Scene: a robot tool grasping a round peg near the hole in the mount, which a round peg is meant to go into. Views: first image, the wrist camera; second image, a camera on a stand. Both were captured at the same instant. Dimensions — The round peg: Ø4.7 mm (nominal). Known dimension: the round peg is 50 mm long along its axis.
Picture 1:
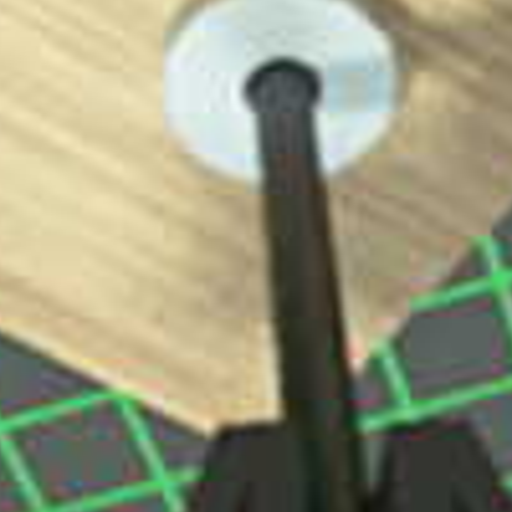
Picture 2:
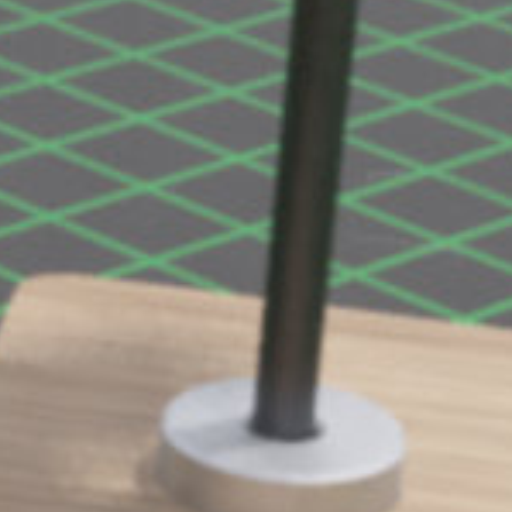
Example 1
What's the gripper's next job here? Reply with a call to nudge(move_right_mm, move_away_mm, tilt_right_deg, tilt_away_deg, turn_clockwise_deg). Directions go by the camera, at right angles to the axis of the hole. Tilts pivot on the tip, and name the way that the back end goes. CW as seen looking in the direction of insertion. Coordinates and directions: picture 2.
nudge(0.1, -0.2, 0, 0, 0)
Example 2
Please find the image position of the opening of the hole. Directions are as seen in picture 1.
(281, 90)
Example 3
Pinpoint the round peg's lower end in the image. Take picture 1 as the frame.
(281, 94)
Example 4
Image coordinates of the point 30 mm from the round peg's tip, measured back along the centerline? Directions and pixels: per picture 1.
(315, 385)
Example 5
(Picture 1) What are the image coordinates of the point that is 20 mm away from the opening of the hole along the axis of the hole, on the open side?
(302, 269)
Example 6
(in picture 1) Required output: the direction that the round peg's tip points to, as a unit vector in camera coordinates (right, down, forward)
[-0.05, -0.42, 0.91]
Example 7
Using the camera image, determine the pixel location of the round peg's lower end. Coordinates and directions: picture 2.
(282, 422)
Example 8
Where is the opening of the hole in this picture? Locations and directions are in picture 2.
(284, 425)
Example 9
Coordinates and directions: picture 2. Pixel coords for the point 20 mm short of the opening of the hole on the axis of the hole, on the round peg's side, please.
(310, 169)
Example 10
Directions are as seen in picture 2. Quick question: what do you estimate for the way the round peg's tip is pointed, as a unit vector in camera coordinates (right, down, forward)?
[-0.07, 0.91, 0.41]
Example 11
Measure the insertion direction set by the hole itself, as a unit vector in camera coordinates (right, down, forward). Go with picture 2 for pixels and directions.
[-0.07, 0.91, 0.40]
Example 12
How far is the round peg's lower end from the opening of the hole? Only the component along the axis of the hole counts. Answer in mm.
0.2 mm
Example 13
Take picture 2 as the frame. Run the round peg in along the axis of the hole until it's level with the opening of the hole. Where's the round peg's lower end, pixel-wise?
(282, 424)
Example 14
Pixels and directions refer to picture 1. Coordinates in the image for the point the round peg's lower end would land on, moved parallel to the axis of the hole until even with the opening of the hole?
(281, 93)
